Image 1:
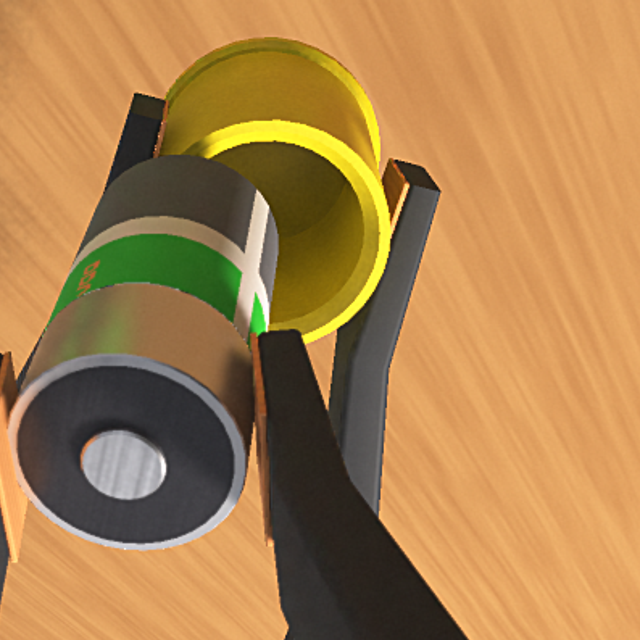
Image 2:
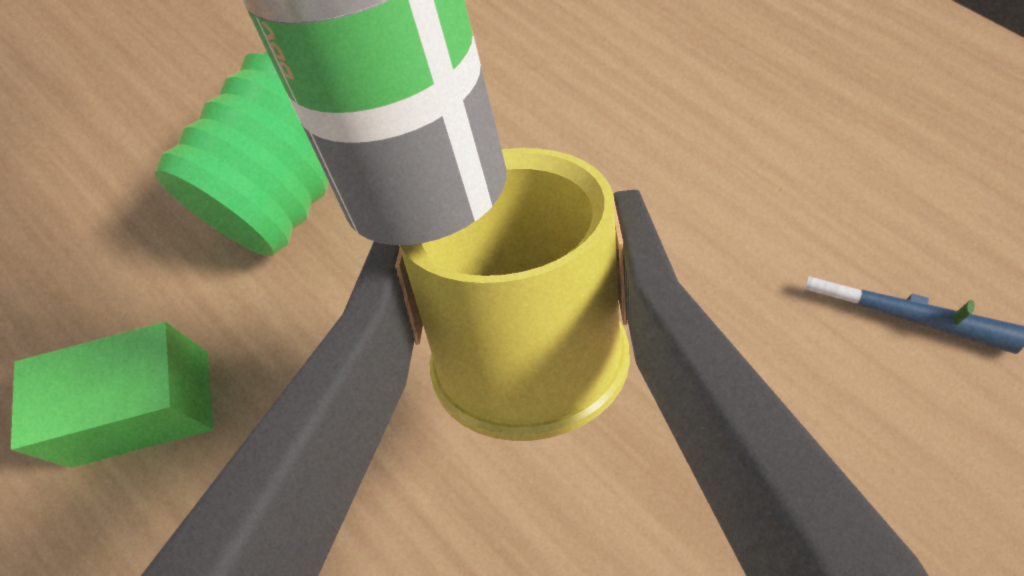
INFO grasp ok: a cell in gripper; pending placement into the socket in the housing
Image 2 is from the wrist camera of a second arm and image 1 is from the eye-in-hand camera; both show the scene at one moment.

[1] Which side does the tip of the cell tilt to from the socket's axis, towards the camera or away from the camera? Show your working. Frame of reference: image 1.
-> If it were straight, the cell would be seen about 24° from end-on
It's seen about 28° from end-on
Its rear end leans 28 - 24 = 4° away from the camera, so its tip points towards the camera
Final answer: towards
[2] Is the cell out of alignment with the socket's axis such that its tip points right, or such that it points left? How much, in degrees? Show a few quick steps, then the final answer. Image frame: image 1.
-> Tip at (183, 242)
50 mm back along its center line: (124, 460)
If it were straight, that would be at (161, 438)
The difference has a component of 37.4 px left
At about 9.52 px/mm, that's 37.4 / 9.52 = 3.9 mm
Its rear end leans asin(3.9 / 50) = 4° that way, so its tip points right
Final answer: 4° right
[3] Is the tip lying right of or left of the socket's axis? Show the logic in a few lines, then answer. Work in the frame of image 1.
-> Tip at (183, 242), socket at (264, 242)
Gap along the axis ≈ 5.9 mm
Pushed straight in, it lands at (185, 225)
Its miss has a component of 79.4 px left
Scale that way ≈ 7.05 px/mm
Offset = 79.4 / 7.05 = 11.3 mm
Final answer: left
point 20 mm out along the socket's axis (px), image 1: (266, 305)
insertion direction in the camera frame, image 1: [0.09, -0.56, 0.82]
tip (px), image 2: (425, 188)
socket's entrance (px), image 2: (503, 208)
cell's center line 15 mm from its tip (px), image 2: (396, 106)
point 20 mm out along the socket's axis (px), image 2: (484, 95)
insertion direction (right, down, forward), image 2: [0.13, 0.73, 0.67]
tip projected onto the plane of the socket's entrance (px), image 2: (432, 218)
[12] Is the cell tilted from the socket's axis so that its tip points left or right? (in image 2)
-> right
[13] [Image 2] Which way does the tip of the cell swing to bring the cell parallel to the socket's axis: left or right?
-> left
